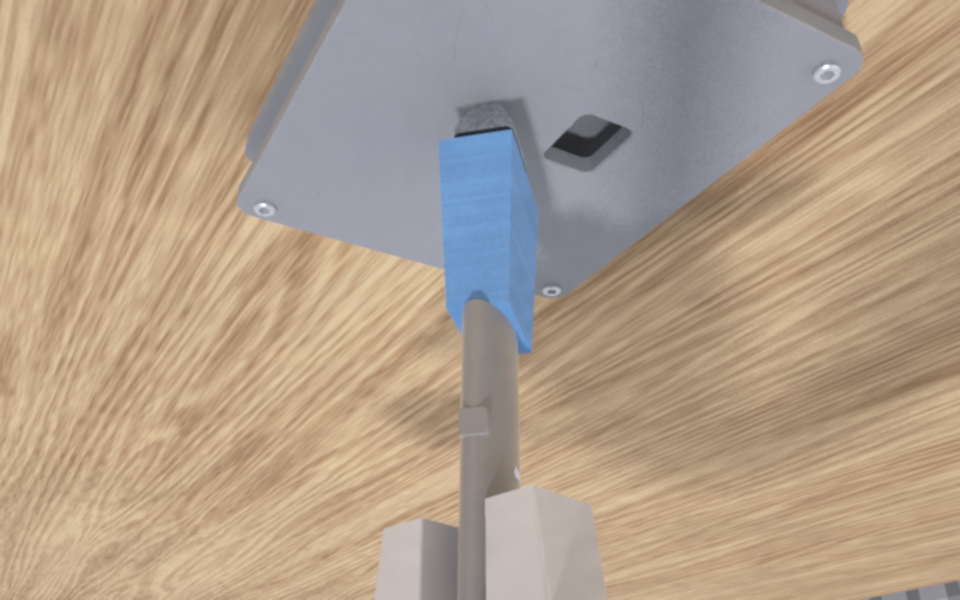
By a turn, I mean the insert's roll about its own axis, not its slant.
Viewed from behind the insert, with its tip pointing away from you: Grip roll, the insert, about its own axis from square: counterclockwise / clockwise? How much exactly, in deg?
clockwise, 31 deg
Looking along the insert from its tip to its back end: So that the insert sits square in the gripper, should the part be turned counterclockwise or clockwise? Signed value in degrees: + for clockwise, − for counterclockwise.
31
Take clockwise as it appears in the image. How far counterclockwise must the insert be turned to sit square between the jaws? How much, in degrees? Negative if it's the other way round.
31
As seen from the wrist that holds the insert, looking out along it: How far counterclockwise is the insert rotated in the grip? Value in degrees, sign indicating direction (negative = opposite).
-31
